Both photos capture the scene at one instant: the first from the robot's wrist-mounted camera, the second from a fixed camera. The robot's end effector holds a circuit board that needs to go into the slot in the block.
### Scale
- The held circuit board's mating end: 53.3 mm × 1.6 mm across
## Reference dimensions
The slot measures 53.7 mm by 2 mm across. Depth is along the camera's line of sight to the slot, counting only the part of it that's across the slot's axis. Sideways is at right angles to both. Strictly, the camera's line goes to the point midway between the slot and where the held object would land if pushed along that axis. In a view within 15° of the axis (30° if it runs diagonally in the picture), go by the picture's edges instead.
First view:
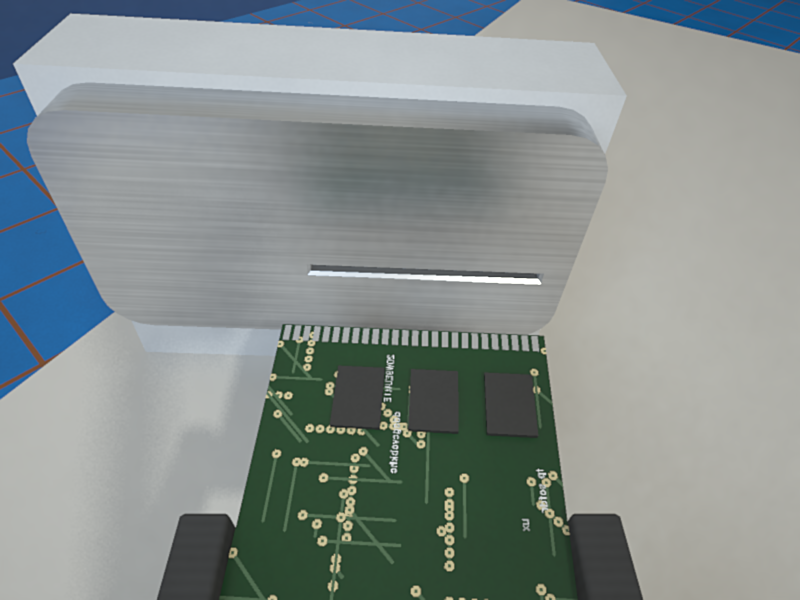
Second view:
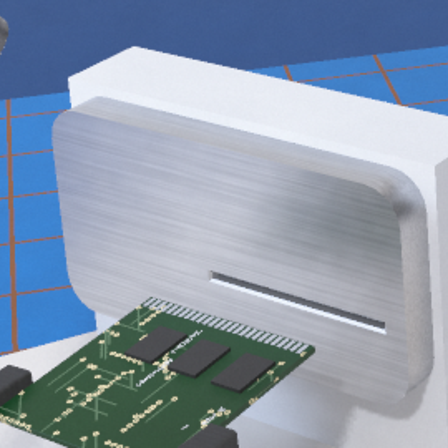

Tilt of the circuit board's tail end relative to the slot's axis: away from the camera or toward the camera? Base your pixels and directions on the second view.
Away

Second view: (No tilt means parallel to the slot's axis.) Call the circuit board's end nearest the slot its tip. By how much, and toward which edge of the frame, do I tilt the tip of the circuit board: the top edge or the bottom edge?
2.7° toward the bottom edge

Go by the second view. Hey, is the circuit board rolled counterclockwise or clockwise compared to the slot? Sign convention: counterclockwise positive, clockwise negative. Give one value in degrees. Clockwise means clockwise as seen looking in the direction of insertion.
3.1

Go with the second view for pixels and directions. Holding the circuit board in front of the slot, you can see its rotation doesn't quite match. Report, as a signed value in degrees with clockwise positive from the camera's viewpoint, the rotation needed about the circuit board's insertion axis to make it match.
+3.1 degrees

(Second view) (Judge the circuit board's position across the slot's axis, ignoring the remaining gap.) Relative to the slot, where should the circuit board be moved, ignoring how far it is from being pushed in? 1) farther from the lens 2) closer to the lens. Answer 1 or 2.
2

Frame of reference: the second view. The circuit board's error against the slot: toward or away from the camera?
Away

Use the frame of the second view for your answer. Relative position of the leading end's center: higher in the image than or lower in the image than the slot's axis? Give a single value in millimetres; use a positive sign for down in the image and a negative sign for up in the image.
-4
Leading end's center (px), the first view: (412,331)
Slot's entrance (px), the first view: (425,274)
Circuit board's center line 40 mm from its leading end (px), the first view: (401,537)
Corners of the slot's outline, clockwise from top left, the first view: (311,266), (539,275), (537,281), (311,272)
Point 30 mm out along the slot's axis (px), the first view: (430,380)
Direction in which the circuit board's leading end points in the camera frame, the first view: [0.06, -0.79, 0.61]
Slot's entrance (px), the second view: (294,301)
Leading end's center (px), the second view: (231,323)
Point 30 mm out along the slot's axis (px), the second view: (216,355)
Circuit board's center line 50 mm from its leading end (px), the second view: (81,439)
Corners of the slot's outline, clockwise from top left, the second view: (211,272), (381,323), (382,330), (211,279)
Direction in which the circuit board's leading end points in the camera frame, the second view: [0.58, -0.39, 0.72]
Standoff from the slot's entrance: 20 mm
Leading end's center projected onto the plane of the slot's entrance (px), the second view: (281,288)
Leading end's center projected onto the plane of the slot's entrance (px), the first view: (410,265)
